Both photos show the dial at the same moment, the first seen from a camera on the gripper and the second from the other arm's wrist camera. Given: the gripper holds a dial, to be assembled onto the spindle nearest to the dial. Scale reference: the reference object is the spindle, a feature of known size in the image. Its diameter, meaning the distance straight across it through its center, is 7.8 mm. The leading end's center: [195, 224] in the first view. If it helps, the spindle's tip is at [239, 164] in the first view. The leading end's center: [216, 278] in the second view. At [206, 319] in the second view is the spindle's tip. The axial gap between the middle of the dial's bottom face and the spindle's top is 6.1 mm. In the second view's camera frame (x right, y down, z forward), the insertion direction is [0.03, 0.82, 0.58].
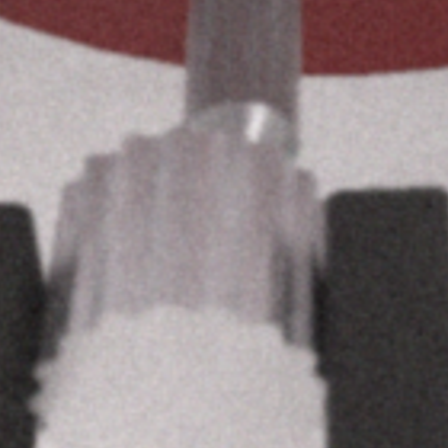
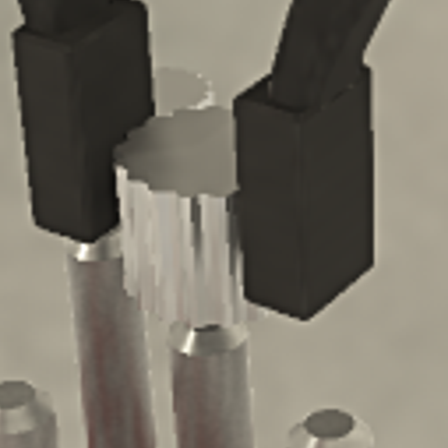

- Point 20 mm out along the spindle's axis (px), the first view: [229, 420]
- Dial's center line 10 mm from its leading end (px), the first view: [186, 353]
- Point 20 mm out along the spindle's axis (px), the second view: [193, 135]
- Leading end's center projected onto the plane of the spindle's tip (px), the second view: [219, 332]
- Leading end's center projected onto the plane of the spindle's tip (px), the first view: [199, 152]
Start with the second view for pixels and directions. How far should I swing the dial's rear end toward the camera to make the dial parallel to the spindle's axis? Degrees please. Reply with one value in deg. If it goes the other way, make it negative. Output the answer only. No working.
-0.2
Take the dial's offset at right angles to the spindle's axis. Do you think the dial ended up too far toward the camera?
Yes
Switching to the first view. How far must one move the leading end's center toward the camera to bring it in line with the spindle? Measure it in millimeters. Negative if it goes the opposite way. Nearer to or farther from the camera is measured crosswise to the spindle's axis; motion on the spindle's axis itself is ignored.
-0.9
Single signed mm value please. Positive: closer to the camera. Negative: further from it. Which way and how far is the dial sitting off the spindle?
0.9
